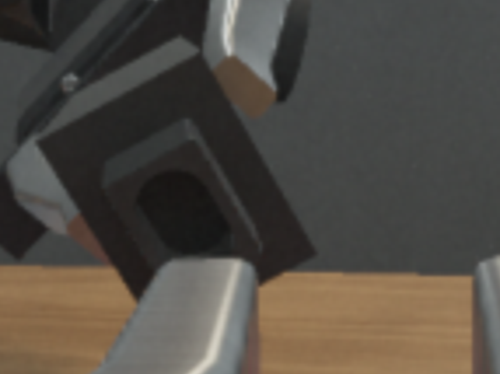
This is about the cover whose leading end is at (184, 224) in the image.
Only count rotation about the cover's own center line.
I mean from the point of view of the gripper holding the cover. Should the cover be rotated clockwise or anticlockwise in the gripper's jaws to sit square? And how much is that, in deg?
Clockwise, 18.0 deg
